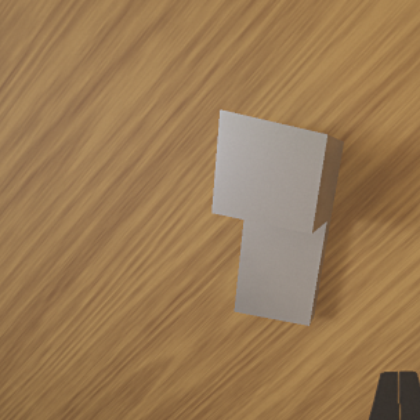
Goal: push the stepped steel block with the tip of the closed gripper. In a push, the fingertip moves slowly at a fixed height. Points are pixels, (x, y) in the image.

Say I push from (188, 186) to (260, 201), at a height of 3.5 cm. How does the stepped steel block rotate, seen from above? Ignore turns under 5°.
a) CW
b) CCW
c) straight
c
